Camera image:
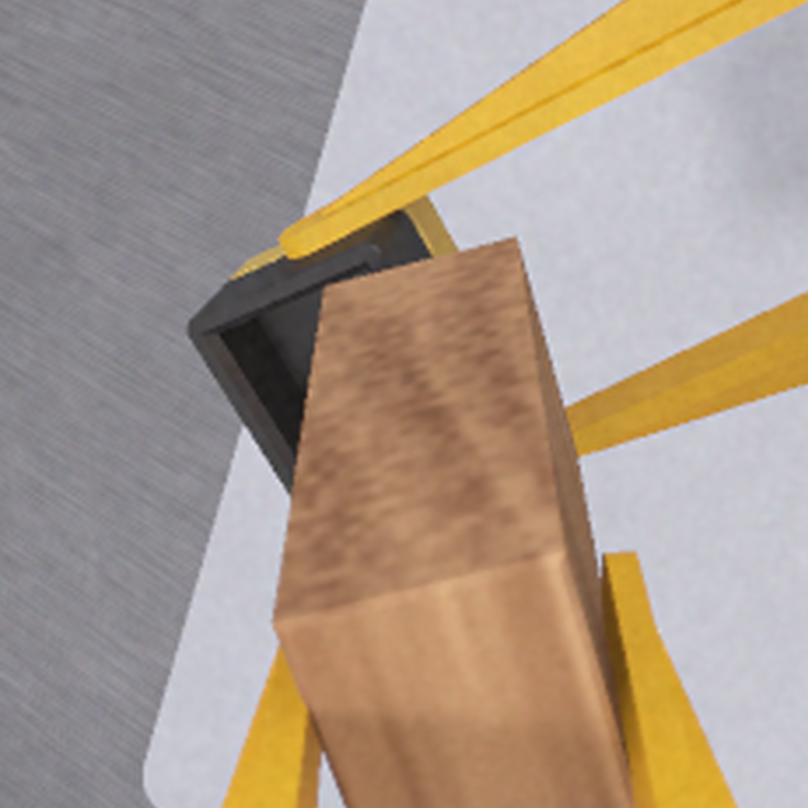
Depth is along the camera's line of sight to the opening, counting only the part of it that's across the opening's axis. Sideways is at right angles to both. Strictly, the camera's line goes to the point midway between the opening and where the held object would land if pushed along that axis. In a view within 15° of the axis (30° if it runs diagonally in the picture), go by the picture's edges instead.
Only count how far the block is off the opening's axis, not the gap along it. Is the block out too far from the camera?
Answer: No
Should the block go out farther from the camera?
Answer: Yes
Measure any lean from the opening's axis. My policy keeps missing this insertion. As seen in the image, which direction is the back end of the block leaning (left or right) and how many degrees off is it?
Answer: Right, 13 degrees
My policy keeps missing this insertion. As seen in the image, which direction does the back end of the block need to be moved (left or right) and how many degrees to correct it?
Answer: Left, 13 degrees
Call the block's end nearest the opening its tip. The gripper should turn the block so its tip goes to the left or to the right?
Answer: So the tip goes to the right.
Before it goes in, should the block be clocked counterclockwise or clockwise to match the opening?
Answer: counterclockwise
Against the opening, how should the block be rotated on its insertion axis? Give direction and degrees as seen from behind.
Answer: Anticlockwise 14°
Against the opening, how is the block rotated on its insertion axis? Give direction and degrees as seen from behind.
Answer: Clockwise 14°
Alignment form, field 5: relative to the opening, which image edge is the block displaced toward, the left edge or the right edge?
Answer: Right edge
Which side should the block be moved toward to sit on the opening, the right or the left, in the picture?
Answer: left
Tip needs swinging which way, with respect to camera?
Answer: Toward the camera.
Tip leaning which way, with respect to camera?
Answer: Away from the camera.
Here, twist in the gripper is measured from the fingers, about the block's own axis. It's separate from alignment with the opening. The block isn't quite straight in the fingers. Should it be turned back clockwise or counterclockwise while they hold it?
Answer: It should be turned back clockwise, 13 degrees.
